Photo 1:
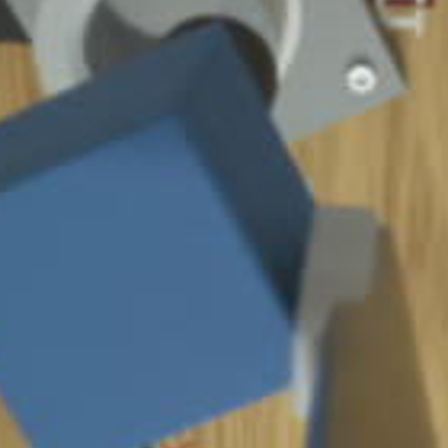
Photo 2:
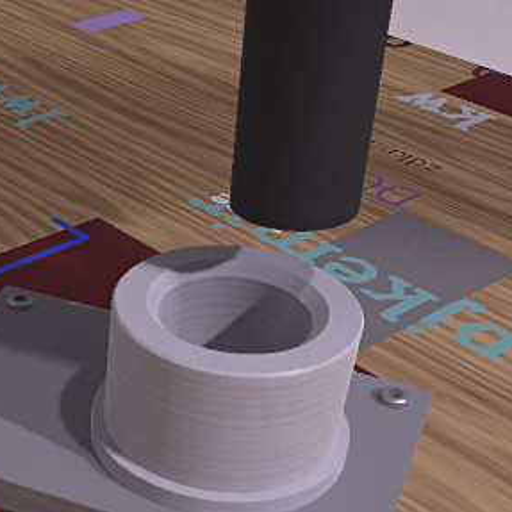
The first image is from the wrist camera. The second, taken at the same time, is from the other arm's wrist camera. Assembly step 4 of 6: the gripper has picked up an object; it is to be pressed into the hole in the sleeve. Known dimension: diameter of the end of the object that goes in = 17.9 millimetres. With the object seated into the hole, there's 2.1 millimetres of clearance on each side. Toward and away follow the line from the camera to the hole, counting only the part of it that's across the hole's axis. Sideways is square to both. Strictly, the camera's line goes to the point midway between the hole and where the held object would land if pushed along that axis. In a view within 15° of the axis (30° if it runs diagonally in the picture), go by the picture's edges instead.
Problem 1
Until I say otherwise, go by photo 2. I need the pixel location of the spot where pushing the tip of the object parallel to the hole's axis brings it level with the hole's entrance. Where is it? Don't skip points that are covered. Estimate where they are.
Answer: (280, 278)
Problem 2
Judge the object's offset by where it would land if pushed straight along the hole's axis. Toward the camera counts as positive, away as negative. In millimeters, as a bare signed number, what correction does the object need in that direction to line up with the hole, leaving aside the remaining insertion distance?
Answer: 8.7
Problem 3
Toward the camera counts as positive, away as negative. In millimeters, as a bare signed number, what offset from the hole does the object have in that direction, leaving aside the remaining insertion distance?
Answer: -8.7
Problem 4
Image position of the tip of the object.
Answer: (293, 204)
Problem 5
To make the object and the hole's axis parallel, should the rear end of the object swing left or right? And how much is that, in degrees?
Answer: Right, 3 degrees
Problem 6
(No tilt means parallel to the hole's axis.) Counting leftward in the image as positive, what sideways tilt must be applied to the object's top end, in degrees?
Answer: -3°
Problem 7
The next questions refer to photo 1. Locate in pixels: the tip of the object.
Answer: (214, 77)
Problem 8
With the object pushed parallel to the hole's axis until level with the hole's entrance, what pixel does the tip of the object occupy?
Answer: (224, 48)
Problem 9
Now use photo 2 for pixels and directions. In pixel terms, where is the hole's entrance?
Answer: (236, 303)
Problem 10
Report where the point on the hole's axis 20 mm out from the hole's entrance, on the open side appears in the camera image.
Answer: (257, 172)
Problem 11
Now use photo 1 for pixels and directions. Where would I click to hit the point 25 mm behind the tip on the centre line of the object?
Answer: (188, 134)
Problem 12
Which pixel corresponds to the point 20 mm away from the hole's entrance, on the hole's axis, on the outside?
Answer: (131, 102)
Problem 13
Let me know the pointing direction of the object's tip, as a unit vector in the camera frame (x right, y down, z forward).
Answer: [0.03, -0.39, 0.92]
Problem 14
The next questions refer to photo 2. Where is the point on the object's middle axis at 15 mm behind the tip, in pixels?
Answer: (306, 97)
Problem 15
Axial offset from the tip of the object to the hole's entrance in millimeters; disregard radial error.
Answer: 12.0 mm
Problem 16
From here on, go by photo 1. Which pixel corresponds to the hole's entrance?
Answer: (154, 53)
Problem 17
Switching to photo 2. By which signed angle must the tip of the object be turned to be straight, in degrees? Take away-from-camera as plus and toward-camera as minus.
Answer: +2°
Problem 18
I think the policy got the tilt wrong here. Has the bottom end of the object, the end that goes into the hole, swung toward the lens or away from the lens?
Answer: toward
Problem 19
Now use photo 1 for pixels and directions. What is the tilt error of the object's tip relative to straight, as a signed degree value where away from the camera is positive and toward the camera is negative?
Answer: +3°
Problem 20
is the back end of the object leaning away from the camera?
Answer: no
